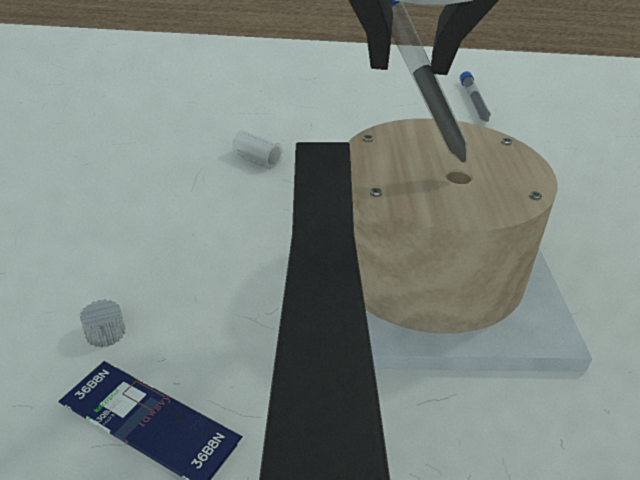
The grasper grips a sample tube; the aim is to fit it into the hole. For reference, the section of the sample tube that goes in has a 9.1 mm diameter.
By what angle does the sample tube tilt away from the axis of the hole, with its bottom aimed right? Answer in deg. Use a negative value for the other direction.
32
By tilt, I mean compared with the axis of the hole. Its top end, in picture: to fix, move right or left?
right
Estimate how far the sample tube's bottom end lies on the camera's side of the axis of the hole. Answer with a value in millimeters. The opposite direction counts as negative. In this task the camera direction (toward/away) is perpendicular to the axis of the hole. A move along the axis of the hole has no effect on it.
1.3
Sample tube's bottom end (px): [464, 162]
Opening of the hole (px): [458, 176]
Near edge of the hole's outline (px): [457, 182]
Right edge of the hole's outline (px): [471, 178]
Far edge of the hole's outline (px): [460, 170]
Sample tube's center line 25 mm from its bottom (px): [442, 115]
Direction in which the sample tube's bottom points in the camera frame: [0.49, 0.75, 0.45]
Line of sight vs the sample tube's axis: 63 deg
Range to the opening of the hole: 28.5 cm
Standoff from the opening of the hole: 8.7 mm
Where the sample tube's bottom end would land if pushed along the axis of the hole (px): [461, 178]
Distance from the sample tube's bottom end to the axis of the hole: 1.9 mm
